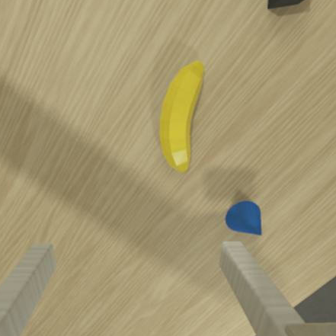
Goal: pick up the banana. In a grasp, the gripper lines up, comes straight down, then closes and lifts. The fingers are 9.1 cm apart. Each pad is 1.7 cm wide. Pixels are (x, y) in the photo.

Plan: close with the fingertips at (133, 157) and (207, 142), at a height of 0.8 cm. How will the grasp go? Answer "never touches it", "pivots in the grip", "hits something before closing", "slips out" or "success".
success
